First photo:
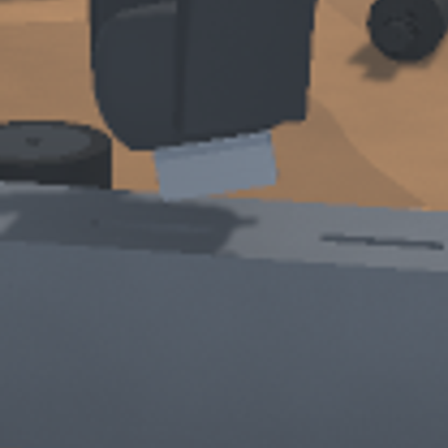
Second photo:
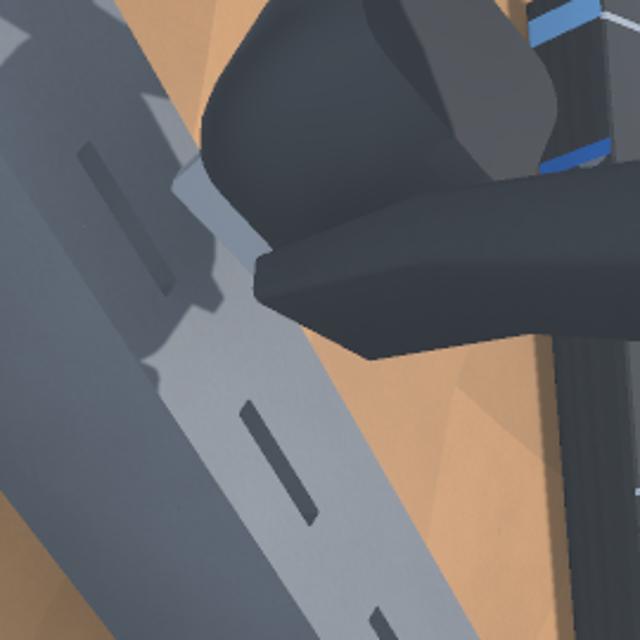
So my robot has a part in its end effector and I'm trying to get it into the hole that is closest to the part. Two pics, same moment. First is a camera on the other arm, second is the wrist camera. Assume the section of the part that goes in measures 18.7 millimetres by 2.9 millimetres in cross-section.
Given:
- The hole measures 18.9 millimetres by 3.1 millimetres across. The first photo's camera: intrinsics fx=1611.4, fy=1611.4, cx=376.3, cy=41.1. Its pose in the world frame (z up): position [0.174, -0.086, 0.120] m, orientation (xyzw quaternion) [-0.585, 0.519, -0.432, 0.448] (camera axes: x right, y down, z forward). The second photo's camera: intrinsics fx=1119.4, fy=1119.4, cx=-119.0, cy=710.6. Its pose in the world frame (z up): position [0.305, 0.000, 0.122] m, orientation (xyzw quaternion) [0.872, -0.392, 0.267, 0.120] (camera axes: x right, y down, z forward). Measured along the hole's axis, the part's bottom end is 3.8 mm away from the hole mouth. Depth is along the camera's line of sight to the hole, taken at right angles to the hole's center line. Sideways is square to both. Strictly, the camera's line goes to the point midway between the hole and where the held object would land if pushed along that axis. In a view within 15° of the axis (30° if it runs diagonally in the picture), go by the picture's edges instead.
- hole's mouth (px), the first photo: [151, 226]
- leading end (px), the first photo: [220, 191]
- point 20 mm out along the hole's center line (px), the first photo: [153, 102]
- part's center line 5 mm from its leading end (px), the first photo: [214, 160]
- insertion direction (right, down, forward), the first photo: [-0.04, 0.97, 0.22]
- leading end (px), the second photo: [227, 237]
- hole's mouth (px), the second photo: [128, 221]
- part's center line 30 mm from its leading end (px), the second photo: [463, 55]
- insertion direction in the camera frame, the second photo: [-0.56, 0.00, 0.83]
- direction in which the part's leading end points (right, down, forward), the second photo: [-0.45, 0.19, 0.87]
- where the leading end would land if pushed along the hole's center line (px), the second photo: [201, 249]
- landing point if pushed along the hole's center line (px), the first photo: [220, 213]
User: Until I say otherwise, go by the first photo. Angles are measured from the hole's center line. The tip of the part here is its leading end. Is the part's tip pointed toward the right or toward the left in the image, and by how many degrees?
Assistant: Toward the right, 11°
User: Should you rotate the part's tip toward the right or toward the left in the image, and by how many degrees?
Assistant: Toward the left, 11°
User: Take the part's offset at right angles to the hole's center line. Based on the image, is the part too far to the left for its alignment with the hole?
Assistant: No
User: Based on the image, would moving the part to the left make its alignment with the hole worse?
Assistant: No
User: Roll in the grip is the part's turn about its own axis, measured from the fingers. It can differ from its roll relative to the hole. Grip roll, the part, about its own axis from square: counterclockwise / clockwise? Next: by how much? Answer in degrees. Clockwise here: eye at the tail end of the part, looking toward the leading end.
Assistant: clockwise, 30 deg
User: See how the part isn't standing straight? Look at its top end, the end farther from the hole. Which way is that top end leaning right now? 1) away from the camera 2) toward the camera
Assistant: 1
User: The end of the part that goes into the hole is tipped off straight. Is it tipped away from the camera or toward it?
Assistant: toward
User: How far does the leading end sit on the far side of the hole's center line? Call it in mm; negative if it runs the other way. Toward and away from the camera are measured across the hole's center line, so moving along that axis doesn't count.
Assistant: +6
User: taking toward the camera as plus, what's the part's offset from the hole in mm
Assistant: -6 mm
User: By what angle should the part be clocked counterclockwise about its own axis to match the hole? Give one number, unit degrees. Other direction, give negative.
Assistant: -3
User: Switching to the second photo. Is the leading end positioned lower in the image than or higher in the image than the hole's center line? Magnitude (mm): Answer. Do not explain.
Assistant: lower, 6 mm
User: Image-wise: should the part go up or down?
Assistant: Up
